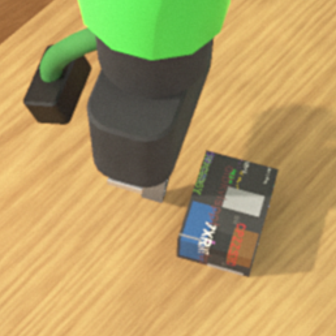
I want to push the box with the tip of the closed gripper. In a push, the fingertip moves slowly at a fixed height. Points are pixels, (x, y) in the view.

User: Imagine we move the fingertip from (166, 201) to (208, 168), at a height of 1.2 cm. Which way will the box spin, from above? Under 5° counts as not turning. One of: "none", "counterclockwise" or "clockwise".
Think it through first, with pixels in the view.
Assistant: In the view, it goes mostly right.
The center of mass is at (227, 213).
The push's line passes above the center of mass.
Pushing right, above the center of mass, turns it clockwise.
Answer: clockwise
